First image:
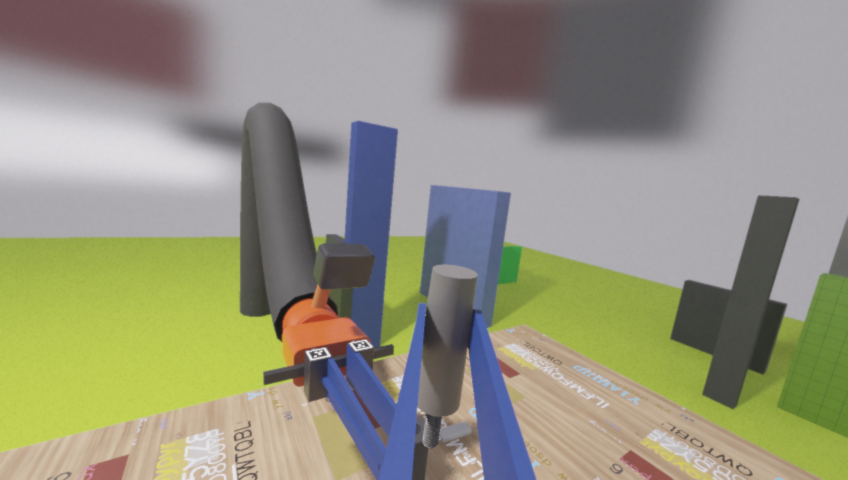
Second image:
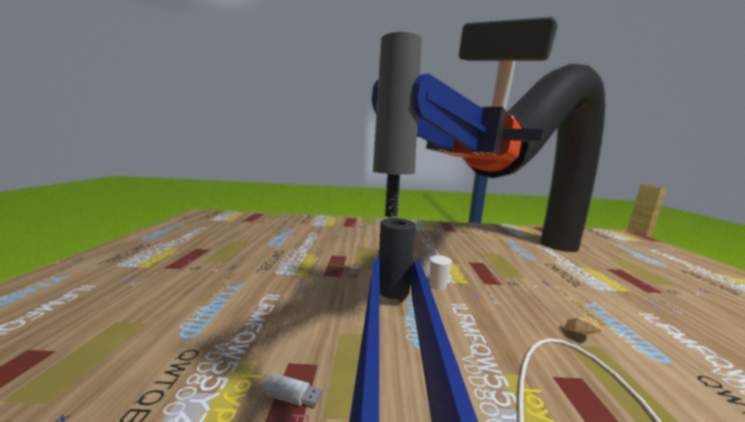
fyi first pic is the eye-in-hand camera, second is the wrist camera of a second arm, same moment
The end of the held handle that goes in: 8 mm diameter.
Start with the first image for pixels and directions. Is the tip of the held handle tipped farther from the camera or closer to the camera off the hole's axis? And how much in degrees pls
Farther, 1 degree
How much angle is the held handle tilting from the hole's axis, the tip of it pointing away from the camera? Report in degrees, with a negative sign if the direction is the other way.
1
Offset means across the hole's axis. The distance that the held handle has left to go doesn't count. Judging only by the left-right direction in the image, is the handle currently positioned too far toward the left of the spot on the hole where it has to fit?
No
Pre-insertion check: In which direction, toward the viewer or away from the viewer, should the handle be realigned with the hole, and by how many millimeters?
Away from the viewer, 7 mm
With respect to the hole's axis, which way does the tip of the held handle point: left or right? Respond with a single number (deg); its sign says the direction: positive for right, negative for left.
-1
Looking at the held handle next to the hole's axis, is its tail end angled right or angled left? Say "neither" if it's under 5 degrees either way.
neither
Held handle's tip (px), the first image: (430, 442)
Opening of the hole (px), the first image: (412, 428)
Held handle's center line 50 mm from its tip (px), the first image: (443, 348)
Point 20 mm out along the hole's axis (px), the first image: (416, 393)
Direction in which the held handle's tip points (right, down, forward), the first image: [-0.12, 0.97, 0.19]
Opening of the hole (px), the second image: (398, 222)
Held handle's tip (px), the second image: (391, 215)
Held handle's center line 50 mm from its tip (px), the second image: (396, 121)
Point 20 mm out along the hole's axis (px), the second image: (400, 184)
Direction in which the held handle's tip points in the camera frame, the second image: [-0.04, 0.97, 0.23]
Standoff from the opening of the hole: 0 mm
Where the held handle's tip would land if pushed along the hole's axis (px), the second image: (391, 216)
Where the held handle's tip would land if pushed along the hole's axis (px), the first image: (430, 442)
